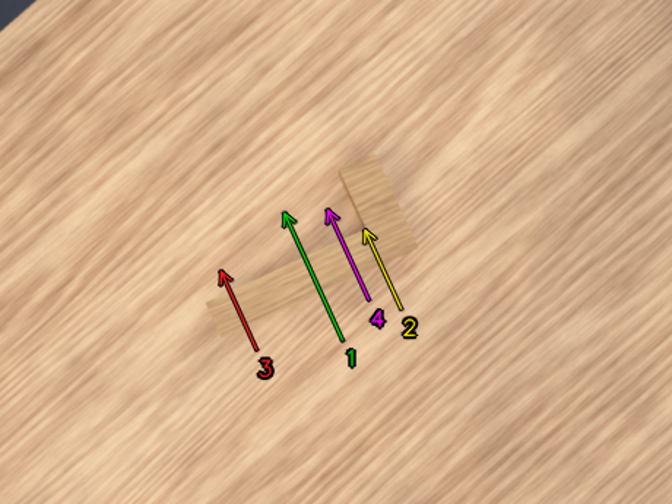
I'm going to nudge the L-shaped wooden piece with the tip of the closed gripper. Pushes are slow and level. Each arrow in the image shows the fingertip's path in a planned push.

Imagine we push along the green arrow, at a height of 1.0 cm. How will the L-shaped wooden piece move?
It slides, and turns clockwise by about 40° (seen from above).
